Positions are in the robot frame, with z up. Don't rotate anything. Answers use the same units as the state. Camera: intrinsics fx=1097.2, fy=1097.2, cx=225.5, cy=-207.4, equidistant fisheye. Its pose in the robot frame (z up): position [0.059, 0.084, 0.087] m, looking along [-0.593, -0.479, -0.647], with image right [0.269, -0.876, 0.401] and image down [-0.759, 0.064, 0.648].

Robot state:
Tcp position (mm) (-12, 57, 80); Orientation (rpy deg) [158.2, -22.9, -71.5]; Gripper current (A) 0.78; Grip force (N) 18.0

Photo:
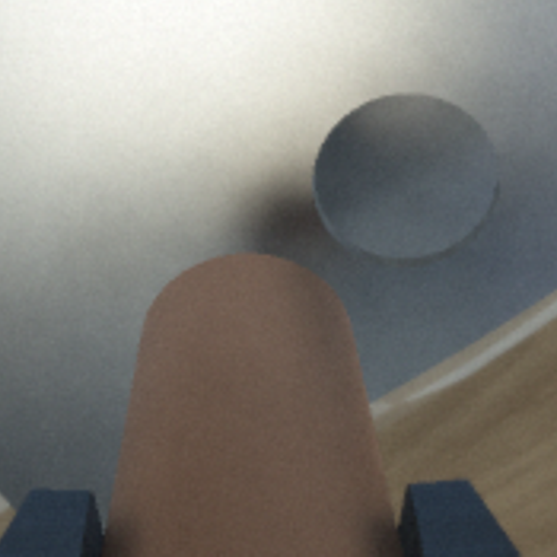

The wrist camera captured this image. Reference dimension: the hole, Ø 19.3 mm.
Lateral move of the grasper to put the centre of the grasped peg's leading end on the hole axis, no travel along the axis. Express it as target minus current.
(12, -12, 0)

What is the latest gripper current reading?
0.78 A
